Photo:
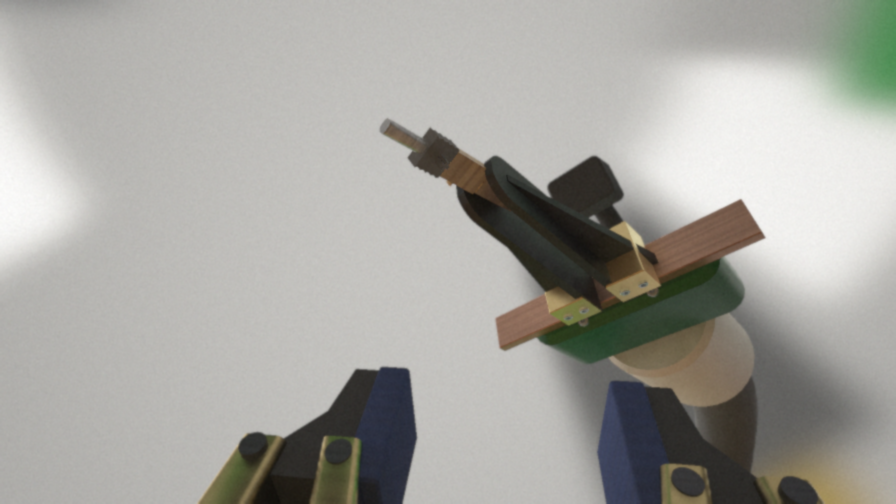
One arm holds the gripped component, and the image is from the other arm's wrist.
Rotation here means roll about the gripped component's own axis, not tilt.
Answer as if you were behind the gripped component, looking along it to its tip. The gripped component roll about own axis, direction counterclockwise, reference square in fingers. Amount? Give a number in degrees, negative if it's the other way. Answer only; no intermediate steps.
-19.8
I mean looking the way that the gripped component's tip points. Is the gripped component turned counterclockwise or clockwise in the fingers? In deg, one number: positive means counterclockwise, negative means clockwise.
-19.8
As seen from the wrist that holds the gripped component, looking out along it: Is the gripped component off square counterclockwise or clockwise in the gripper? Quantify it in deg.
19.8 deg clockwise
